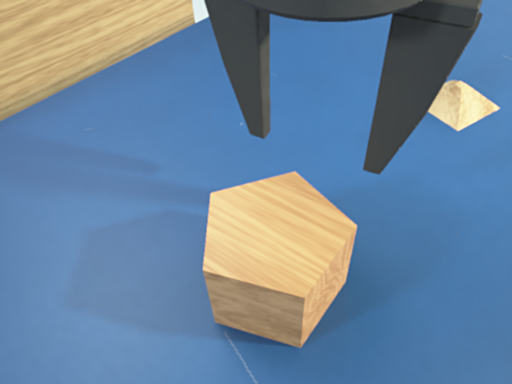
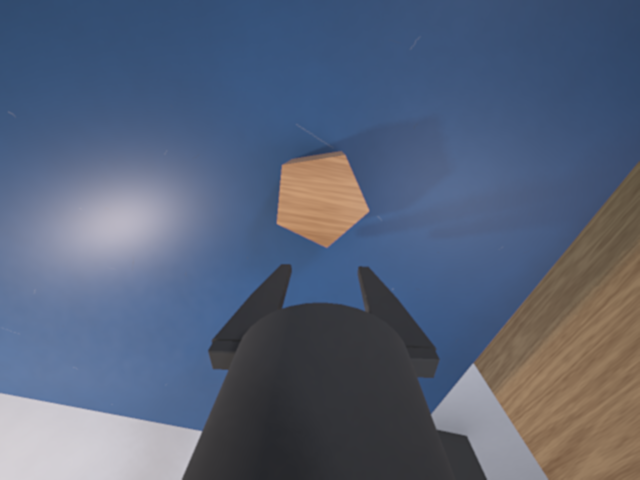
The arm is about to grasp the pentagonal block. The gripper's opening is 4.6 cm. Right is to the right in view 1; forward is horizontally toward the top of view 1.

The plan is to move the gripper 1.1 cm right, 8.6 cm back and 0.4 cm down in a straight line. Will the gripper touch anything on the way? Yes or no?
Yes
